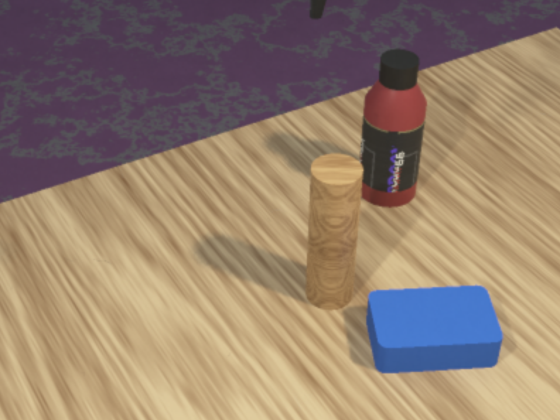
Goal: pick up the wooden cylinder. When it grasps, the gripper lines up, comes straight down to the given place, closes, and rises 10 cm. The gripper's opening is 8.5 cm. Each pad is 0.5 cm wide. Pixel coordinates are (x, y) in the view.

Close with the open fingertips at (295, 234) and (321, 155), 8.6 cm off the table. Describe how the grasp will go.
It slips out as the fingers close.
